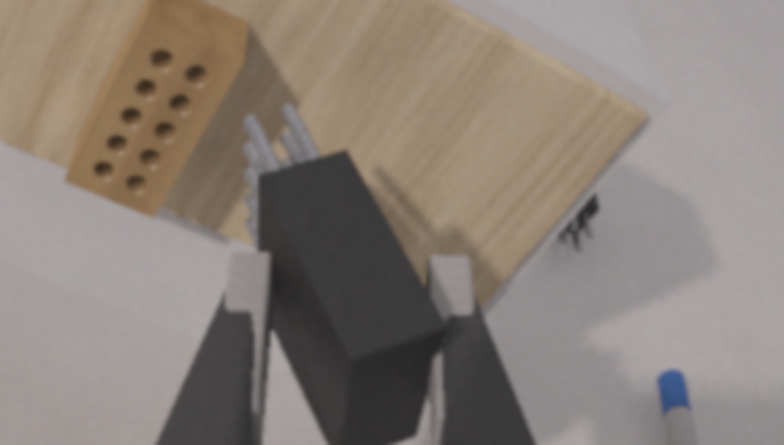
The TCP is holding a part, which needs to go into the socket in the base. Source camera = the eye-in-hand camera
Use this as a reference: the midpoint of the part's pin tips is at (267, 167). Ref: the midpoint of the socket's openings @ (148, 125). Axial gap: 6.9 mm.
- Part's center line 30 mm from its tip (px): (361, 351)
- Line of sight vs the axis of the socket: 34.7 deg
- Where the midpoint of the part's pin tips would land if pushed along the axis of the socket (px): (270, 137)
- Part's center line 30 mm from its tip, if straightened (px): (256, 327)

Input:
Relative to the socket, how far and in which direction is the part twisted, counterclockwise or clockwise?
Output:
It's twisted 29.1° counterclockwise.

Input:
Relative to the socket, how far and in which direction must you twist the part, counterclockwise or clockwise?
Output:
Twist it 29.1° clockwise.

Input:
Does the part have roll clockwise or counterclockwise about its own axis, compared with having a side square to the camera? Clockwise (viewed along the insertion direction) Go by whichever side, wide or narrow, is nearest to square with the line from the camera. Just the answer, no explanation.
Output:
Clockwise

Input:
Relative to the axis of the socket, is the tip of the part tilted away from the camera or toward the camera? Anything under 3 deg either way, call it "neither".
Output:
Toward

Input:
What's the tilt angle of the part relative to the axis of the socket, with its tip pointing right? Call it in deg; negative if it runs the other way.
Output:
-25.7
